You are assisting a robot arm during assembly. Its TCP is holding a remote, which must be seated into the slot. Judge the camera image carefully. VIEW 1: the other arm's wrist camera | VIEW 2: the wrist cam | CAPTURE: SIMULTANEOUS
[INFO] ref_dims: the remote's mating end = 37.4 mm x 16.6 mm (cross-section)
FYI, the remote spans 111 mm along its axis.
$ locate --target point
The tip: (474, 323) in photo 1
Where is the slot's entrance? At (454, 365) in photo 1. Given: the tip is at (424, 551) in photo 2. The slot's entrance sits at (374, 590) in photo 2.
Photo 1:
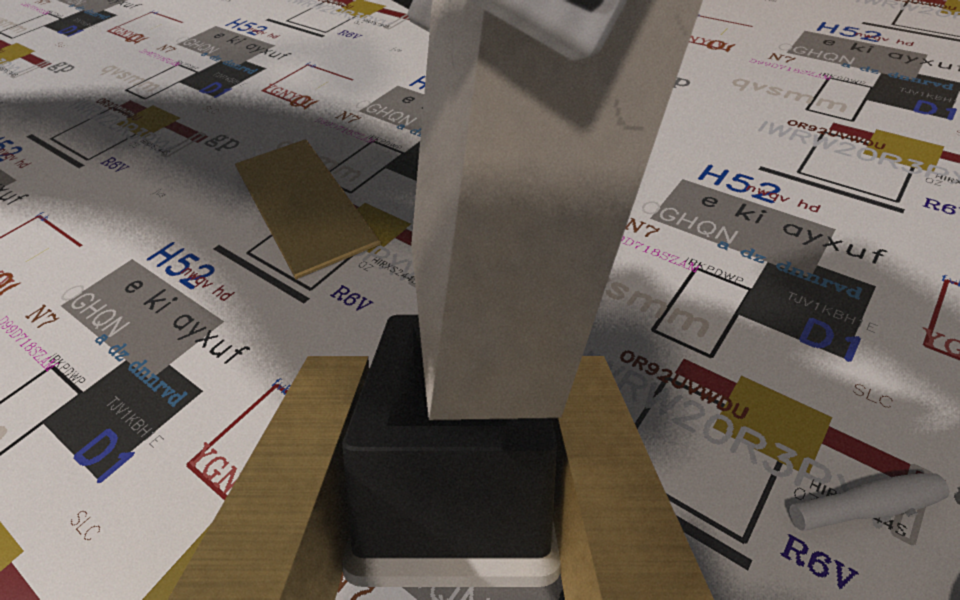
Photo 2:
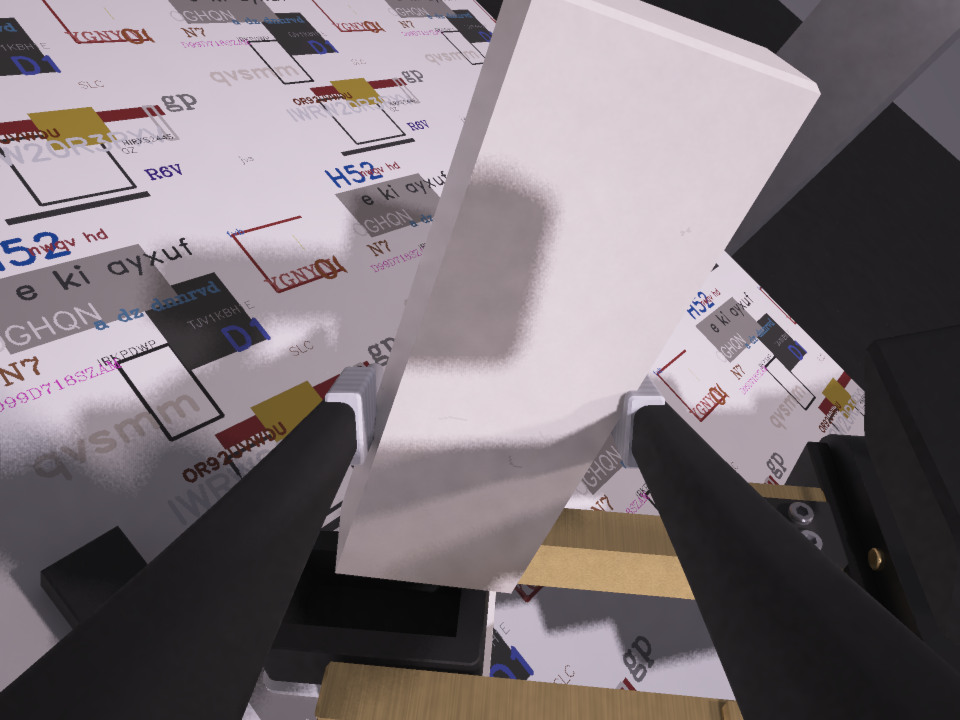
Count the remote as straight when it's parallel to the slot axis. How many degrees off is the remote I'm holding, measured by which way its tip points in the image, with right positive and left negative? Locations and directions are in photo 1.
-7°
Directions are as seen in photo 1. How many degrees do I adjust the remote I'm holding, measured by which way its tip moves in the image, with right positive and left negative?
7°
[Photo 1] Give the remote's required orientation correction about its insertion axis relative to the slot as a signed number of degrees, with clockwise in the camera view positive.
9°
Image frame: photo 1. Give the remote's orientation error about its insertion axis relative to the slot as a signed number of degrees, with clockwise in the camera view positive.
-9°
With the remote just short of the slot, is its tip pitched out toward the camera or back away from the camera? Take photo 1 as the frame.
Back away from the camera
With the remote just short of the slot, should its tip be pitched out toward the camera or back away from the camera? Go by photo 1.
Out toward the camera
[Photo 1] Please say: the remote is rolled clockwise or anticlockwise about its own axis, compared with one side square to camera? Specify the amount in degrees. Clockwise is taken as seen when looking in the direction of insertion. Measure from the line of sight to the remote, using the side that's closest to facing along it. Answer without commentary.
14 degrees anticlockwise
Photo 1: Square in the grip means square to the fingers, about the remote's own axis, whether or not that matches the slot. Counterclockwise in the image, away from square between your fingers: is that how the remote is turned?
Yes
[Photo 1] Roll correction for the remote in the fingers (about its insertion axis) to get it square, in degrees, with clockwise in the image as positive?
6°
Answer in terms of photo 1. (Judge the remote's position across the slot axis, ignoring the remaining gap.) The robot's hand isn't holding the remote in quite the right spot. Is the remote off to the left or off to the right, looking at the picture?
It's off to the right.
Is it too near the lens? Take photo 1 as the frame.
Yes
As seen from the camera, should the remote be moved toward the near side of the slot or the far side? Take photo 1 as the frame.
far
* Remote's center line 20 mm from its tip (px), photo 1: (496, 204)
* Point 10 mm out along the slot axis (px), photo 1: (454, 311)
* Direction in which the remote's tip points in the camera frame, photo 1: [-0.13, 0.77, 0.62]
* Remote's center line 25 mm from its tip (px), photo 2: (459, 475)
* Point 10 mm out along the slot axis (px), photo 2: (369, 568)
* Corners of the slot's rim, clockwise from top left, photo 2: (301, 548), (464, 560), (456, 637), (278, 622)
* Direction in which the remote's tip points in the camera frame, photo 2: [-0.32, 0.75, 0.58]
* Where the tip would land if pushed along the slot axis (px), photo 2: (427, 580)
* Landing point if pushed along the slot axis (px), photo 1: (474, 398)
